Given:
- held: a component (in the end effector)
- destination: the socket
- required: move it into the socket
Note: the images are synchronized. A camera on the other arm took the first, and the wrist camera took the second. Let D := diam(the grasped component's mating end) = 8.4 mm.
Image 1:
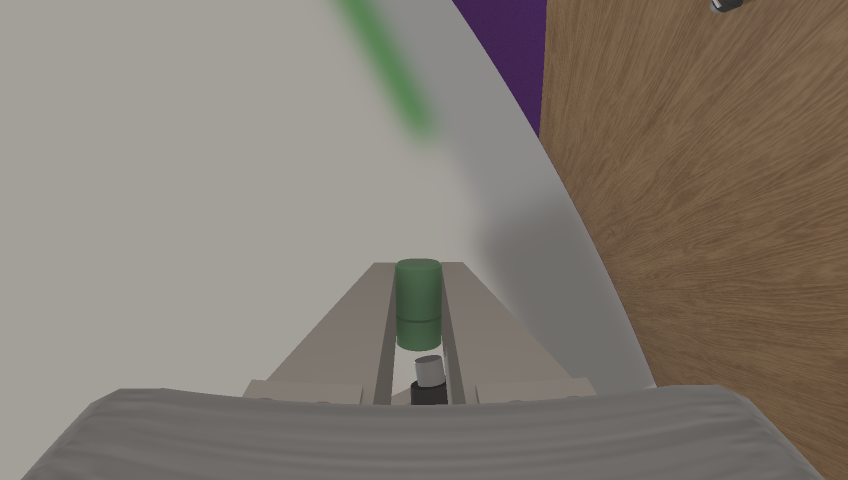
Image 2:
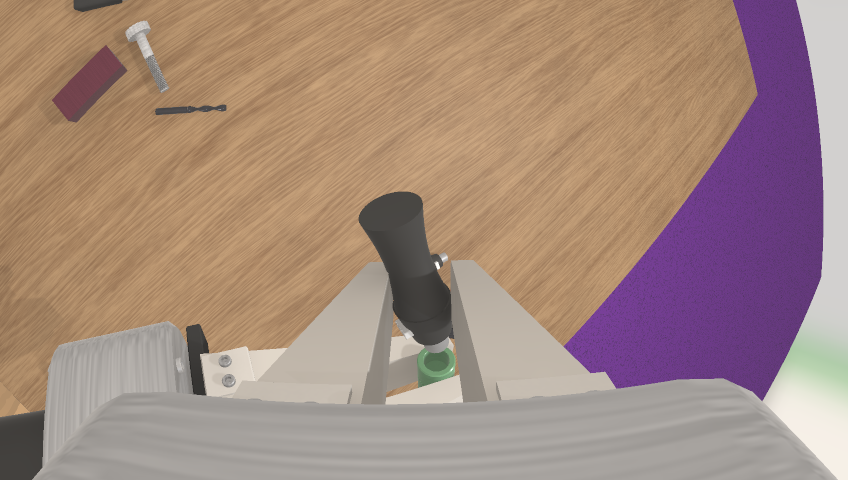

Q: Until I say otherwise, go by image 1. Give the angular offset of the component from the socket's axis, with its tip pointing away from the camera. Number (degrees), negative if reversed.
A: 10

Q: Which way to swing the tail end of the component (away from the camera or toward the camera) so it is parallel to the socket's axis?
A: Away

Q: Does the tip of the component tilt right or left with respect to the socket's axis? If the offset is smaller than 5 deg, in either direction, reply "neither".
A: Left

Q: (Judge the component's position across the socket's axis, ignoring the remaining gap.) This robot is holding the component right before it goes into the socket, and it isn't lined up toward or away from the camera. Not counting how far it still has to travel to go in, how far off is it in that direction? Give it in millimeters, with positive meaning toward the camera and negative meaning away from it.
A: -1 mm

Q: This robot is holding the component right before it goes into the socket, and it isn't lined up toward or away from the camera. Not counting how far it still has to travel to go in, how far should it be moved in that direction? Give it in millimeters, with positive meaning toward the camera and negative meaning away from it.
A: +1 mm

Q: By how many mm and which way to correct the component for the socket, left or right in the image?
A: 3 mm left
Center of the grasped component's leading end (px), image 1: x=427, y=358
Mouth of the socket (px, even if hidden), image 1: x=419, y=343
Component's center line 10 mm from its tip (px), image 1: x=433, y=389
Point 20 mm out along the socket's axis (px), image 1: x=419, y=402
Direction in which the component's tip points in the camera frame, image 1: [-0.17, -0.99, 0.01]
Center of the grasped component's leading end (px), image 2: x=436, y=343
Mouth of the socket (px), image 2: x=436, y=359
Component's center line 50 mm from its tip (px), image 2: x=394, y=223
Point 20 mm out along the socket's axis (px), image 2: x=437, y=325
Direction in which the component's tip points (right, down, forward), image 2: [0.23, 0.77, 0.60]
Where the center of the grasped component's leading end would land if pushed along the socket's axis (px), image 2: x=436, y=352
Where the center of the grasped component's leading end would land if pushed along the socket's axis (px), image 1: x=427, y=341
